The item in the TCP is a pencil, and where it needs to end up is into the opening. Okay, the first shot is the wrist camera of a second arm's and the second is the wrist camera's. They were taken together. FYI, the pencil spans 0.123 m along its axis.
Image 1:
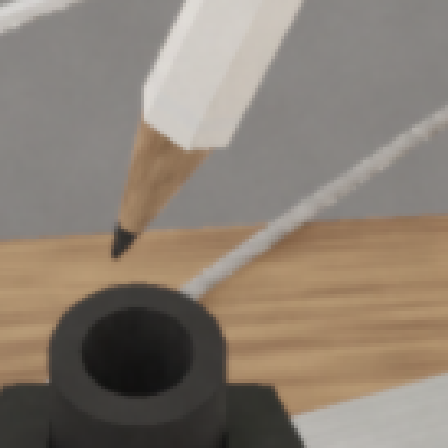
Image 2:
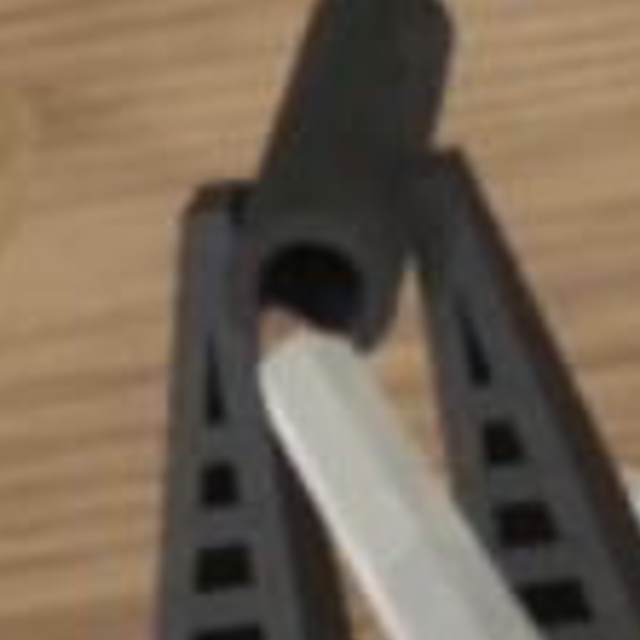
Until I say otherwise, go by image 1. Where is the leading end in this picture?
[114, 256]
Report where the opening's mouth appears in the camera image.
[137, 351]
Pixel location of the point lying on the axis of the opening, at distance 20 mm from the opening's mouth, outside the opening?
[137, 170]
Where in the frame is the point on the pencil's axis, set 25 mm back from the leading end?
[231, 23]
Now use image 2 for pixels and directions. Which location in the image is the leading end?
[266, 306]
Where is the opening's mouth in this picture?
[310, 292]
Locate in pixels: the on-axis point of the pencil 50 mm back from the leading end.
[426, 575]
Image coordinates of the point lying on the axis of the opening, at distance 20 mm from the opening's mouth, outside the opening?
[276, 416]
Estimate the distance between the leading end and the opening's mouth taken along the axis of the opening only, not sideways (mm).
7.6 mm
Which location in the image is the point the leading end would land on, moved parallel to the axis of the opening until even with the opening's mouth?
[280, 262]
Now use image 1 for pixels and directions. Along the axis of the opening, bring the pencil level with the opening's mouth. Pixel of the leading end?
[115, 321]
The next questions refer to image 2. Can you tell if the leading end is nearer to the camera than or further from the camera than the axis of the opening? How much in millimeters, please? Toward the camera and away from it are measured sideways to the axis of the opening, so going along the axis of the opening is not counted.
nearer, 2.0 mm
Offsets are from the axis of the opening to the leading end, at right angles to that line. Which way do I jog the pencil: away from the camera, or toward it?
away
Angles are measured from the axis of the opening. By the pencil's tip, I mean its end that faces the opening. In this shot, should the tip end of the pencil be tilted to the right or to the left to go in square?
It should be tilted to the right.
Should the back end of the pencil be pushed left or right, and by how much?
Left, 18°
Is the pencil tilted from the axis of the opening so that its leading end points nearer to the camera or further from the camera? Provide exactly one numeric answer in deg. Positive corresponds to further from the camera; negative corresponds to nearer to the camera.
13
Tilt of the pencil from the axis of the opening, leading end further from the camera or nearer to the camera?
further
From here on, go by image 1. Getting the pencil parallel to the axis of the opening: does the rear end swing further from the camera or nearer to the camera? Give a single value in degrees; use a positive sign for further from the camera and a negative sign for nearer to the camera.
-3
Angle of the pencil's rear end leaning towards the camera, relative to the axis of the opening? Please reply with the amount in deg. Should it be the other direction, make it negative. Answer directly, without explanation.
-3
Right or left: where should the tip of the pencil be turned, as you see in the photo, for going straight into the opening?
right
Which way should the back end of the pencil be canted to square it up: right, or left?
It should be canted left.
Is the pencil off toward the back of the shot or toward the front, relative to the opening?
Toward the back
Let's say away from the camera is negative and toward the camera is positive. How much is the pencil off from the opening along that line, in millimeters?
-3.2 mm
